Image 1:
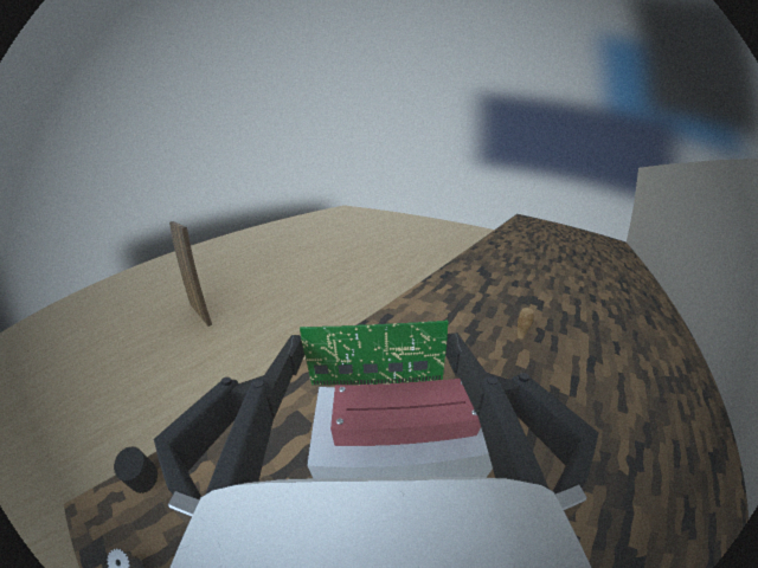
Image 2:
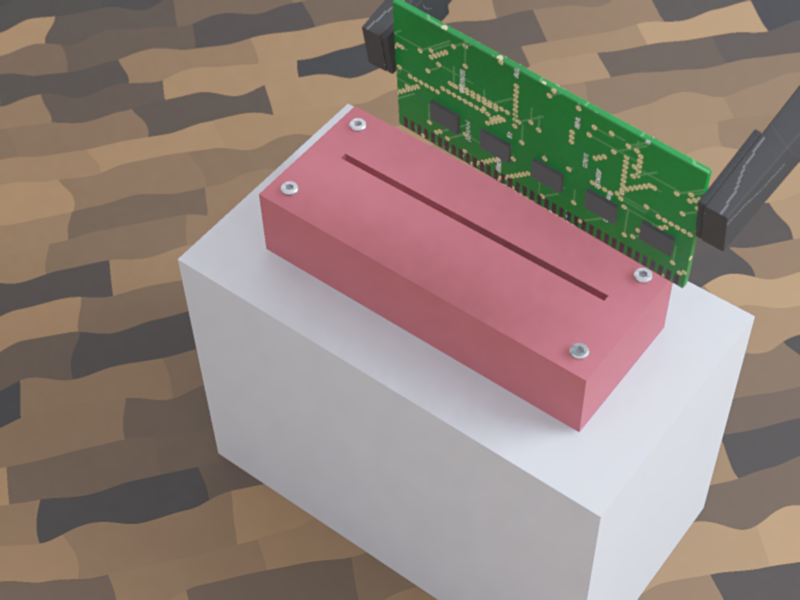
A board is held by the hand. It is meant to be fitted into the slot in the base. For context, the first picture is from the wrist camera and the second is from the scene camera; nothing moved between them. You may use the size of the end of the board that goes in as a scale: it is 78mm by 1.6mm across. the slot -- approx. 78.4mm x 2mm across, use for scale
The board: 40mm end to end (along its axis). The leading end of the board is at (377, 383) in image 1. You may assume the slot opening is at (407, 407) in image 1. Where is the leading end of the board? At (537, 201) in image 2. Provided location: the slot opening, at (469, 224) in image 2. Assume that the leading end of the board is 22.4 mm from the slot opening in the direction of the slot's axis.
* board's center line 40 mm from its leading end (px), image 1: (373, 325)
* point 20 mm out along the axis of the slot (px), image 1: (410, 387)
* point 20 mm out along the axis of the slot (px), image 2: (470, 166)
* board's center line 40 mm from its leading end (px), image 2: (545, 82)
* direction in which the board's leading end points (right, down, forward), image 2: [0.04, 0.55, 0.83]
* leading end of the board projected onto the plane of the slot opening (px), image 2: (532, 264)
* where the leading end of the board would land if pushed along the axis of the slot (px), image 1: (377, 406)
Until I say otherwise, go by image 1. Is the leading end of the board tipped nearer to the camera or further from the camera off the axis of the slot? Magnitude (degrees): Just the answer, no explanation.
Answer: nearer, 4.4°
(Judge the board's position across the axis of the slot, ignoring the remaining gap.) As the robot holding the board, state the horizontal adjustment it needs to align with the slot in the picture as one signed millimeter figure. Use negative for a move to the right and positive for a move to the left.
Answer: -19.7 mm
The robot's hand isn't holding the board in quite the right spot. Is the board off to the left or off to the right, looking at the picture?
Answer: It's off to the left.
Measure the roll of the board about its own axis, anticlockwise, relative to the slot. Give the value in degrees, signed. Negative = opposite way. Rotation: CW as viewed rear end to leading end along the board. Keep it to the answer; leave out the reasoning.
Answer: -1.3
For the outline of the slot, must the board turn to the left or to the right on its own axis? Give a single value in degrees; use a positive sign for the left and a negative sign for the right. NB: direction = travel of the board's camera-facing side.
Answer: -1.3
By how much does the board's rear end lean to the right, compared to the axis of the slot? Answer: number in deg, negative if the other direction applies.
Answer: -2.9
